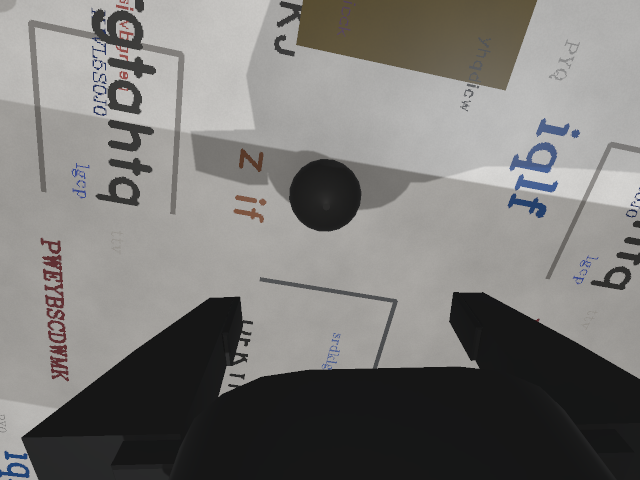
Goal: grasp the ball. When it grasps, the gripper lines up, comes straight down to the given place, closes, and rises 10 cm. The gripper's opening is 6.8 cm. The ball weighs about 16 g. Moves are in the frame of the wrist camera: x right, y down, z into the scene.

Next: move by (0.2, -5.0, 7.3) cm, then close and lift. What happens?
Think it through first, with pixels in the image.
Open fingertips: (273, 186) and (407, 183)
Their height above the table: 1.8 cm
Way in: clear.
The fingers overlap it by 1.9 cm from their tips.
Width at the pads: 3.6 cm
Once gripped, the pads press on it about 5° from head-on.
Weight: about 16 g
Center of mass: (325, 195), 0.5 cm horizontally from the middle of where it's gripped
The pads can hold that.
Answer: It's held firmly, and lifts cleanly.

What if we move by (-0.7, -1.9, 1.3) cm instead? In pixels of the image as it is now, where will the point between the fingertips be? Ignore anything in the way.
(324, 248)

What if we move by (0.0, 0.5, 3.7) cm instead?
(340, 305)

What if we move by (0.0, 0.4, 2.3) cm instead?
(342, 310)

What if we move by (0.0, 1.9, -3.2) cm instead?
(355, 408)

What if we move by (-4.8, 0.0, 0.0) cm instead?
(199, 308)

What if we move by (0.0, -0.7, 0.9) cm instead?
(344, 284)
